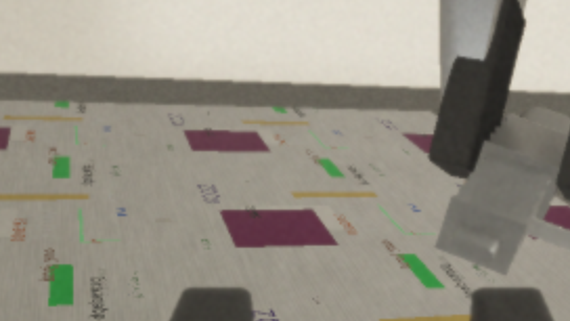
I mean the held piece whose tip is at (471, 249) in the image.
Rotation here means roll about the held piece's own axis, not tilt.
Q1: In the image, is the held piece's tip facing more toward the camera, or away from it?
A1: toward
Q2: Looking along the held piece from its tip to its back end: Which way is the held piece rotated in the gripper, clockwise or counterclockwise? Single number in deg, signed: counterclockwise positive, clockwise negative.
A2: -10
